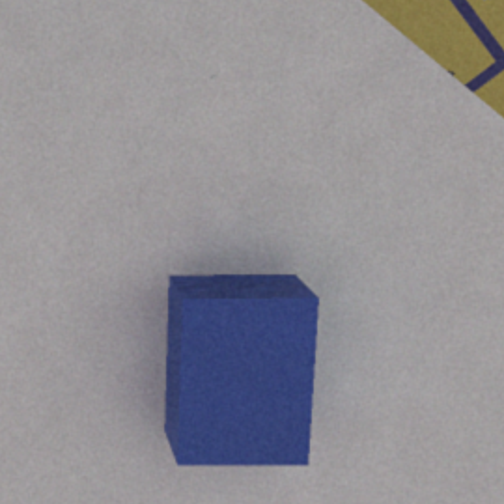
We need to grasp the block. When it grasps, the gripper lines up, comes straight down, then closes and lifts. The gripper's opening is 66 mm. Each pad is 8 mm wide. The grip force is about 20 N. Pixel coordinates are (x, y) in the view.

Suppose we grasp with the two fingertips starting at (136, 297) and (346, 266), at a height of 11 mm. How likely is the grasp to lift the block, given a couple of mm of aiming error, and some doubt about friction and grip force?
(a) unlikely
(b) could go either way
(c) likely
b
